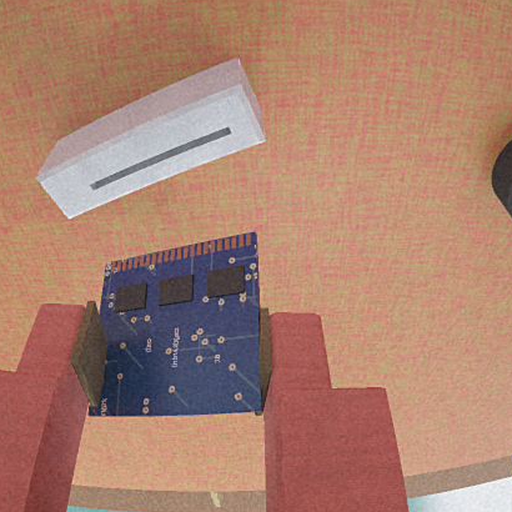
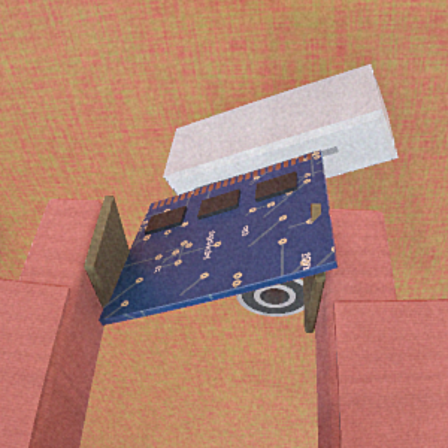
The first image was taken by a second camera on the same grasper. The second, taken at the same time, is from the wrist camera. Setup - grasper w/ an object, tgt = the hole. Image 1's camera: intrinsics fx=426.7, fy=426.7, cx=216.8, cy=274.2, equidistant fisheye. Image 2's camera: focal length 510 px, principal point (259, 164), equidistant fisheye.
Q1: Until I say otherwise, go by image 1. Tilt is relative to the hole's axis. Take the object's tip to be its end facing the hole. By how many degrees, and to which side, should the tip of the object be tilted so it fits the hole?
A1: 4° to the right
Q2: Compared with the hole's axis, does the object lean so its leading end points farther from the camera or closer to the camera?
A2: Closer
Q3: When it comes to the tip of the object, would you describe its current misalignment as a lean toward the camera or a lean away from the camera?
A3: Toward
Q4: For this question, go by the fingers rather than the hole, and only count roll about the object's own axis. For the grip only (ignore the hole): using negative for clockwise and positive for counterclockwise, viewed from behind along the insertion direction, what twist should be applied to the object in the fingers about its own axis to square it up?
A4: -22°
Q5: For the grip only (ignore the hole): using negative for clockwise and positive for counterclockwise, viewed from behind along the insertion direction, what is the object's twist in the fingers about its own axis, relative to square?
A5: 22°
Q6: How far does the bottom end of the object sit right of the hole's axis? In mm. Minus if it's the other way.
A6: 10
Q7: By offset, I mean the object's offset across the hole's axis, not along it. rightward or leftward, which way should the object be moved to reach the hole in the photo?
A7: leftward
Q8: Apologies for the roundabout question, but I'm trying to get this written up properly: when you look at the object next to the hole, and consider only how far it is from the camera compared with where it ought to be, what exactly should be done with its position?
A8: Move it closer to the camera
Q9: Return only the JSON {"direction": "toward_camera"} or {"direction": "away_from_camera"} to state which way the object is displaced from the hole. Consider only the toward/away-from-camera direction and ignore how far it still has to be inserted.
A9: {"direction": "away_from_camera"}
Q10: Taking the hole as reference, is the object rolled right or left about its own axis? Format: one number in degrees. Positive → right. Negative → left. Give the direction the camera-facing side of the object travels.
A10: 2
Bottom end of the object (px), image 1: (176, 248)
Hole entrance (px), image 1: (155, 159)
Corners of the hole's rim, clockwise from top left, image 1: (89, 184), (228, 126), (232, 133), (93, 190)
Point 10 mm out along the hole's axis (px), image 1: (151, 177)
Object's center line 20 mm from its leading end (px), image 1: (171, 315)
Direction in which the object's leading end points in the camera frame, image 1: [0.01, -0.89, 0.46]
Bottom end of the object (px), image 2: (233, 179)
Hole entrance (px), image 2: (263, 171)
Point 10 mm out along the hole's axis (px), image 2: (261, 194)
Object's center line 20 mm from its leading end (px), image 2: (224, 221)
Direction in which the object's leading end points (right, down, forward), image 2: [0.05, -0.43, 0.90]
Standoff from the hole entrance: 22 mm
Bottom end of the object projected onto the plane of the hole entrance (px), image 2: (239, 128)
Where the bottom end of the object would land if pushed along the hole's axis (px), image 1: (181, 203)
